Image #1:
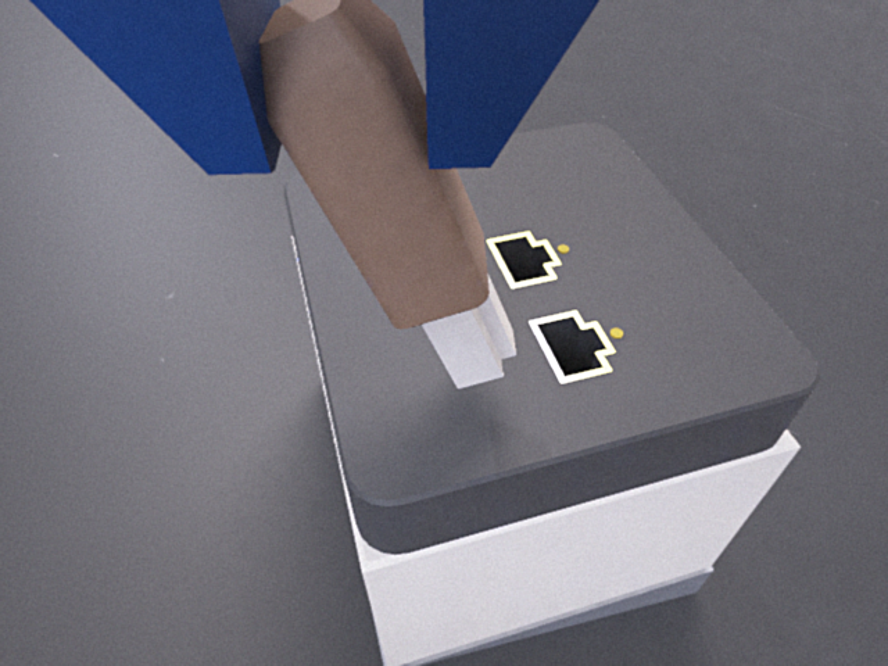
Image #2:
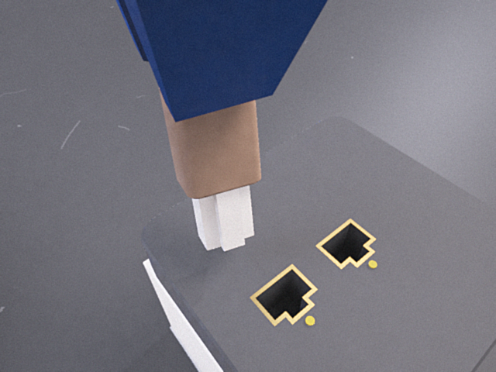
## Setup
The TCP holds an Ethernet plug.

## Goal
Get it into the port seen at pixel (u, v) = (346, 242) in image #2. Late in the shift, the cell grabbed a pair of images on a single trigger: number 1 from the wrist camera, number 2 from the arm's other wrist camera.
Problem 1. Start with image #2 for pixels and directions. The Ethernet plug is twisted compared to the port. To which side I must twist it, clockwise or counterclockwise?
Counterclockwise
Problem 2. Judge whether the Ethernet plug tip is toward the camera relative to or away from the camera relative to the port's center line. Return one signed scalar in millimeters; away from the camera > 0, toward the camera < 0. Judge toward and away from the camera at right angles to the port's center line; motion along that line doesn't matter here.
-9
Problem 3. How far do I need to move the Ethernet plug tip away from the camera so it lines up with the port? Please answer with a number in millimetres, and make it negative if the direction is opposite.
9
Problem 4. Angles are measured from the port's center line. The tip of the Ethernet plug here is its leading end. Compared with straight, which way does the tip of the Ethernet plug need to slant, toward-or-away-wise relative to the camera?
Away from the camera
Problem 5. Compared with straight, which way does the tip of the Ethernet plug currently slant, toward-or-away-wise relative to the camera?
Toward the camera
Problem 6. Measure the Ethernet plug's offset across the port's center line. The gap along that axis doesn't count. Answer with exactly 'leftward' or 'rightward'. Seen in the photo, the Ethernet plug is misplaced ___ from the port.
leftward
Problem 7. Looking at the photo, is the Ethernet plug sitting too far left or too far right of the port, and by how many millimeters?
Too far left, 29 mm
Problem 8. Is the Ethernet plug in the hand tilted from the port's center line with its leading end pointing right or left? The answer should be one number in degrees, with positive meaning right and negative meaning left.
8
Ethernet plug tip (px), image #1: (478, 353)
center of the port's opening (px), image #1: (520, 258)
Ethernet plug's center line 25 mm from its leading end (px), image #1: (410, 219)
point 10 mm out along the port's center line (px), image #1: (525, 215)
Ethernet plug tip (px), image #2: (226, 236)
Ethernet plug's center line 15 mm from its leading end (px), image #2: (218, 180)
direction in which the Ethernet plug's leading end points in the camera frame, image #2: [0.09, 0.88, 0.46]
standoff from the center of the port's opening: 8 mm
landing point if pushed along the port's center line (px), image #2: (227, 253)
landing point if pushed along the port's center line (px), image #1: (477, 386)
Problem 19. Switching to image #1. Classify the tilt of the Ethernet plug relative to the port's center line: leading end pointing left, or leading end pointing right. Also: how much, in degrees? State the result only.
21 degrees right
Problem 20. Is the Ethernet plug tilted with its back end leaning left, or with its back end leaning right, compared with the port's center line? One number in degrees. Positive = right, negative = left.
-21
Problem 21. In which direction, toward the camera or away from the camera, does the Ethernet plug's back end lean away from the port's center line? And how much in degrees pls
1 degree away
